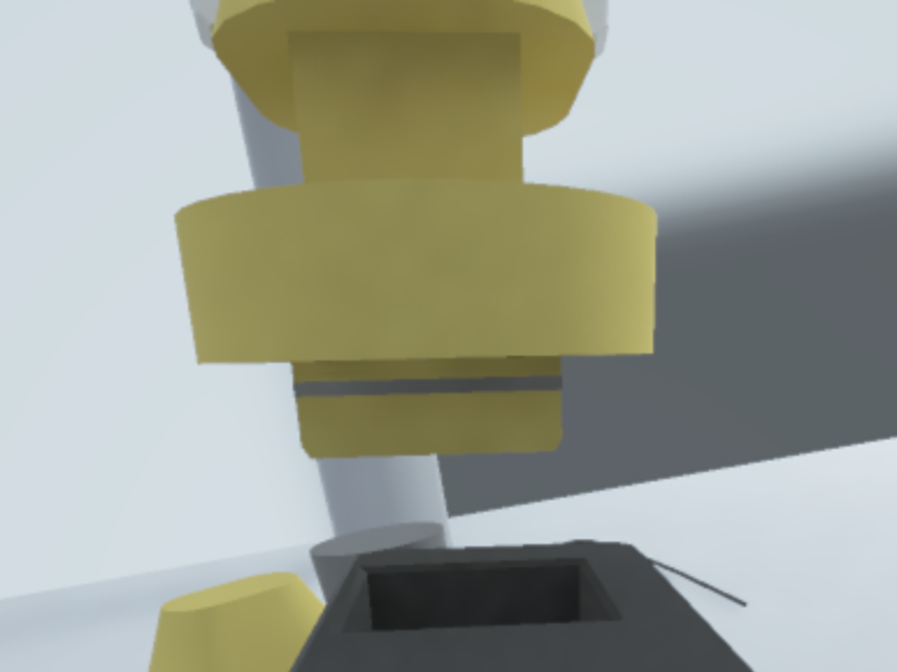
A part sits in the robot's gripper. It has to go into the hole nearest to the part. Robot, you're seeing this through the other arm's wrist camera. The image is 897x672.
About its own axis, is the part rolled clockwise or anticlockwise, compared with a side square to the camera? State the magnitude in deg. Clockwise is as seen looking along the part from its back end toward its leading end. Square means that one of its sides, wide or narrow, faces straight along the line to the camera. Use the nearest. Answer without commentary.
1° clockwise
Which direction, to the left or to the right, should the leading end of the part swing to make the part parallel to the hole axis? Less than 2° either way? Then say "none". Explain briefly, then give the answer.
Leading end at (436,444)
30 mm back along its center line: (419,188)
If it were straight, that would be at (419,188)
The difference has a component of 0.0 px to the right
At about 8.24 px/mm, that's 0.0 / 8.24 = 0.0 mm
Its back end leans asin(0.0 / 30) = 0° that way
Final answer: none
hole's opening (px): (475,589)
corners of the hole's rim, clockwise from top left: (366,567), (580,558), (615,618), (337,631)
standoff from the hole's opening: 20.4 mm
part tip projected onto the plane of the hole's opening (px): (445,591)
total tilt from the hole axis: 0°
